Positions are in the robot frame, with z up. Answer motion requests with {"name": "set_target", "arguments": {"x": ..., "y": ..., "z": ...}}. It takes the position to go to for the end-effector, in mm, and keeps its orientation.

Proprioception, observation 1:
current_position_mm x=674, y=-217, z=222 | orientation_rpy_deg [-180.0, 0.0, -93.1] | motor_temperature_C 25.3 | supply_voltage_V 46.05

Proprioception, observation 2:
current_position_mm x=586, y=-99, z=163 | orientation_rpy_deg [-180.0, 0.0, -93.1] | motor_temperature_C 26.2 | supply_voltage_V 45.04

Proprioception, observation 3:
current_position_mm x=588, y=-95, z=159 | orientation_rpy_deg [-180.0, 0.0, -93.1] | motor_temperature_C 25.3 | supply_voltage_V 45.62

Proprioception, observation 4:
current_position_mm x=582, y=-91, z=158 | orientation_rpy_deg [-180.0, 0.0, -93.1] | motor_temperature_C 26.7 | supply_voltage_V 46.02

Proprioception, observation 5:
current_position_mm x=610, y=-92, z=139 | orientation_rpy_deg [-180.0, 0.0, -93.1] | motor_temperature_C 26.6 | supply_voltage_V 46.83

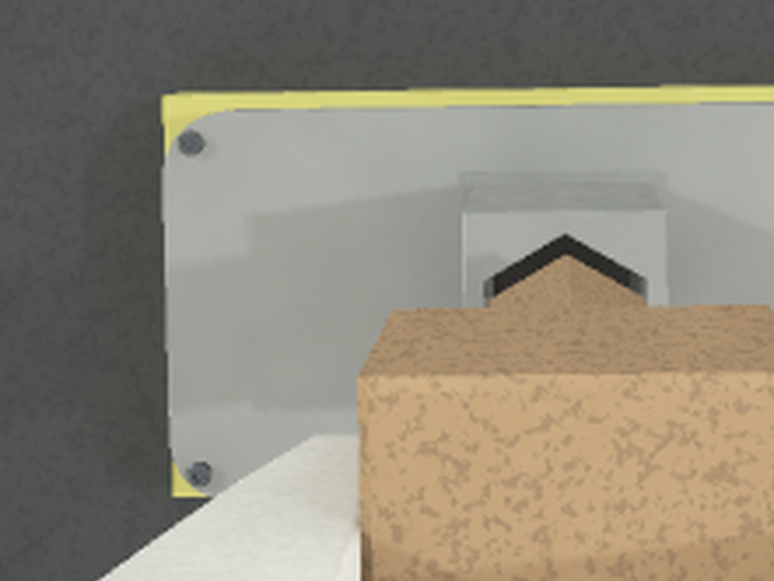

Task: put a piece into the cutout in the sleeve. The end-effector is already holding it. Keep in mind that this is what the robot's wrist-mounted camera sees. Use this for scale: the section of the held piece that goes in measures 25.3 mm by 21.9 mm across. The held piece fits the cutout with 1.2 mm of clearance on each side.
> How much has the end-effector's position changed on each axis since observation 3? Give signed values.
x=22, y=3, z=-20
